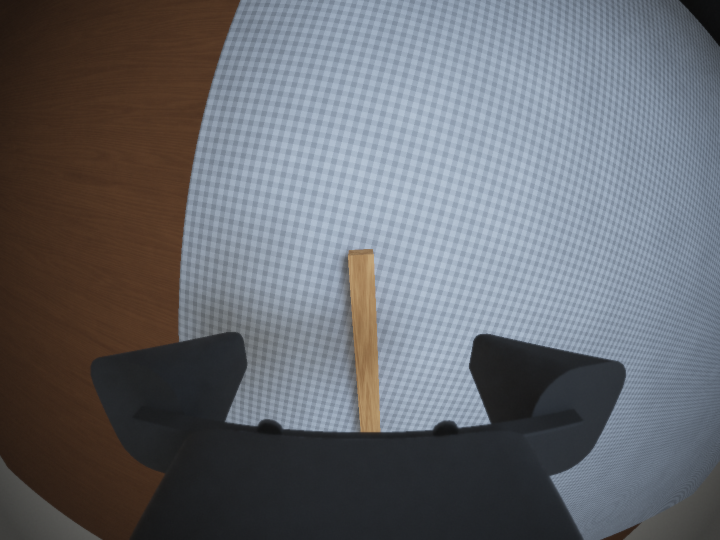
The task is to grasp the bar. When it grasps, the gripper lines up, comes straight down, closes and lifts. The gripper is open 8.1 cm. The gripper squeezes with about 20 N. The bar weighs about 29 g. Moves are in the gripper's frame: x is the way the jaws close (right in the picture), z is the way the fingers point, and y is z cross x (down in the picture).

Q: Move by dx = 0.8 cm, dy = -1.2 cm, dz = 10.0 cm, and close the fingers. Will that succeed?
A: No

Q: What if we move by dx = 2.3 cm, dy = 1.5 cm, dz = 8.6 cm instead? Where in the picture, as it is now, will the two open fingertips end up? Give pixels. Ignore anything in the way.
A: (330, 304) and (459, 304)

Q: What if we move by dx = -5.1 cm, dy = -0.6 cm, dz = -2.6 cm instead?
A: (92, 356) and (317, 386)

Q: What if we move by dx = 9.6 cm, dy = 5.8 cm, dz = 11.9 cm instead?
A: (429, 340) and (521, 335)

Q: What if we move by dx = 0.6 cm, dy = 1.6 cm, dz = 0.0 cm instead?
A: (266, 388) and (478, 387)

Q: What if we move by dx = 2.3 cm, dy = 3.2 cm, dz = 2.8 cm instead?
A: (321, 383) and (486, 378)

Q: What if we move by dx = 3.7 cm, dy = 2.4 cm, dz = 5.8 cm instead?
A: (351, 338) and (492, 335)

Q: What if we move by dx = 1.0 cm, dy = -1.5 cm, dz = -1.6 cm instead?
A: (252, 335) and (523, 333)

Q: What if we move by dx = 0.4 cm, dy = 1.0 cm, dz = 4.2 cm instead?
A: (282, 327) and (448, 328)
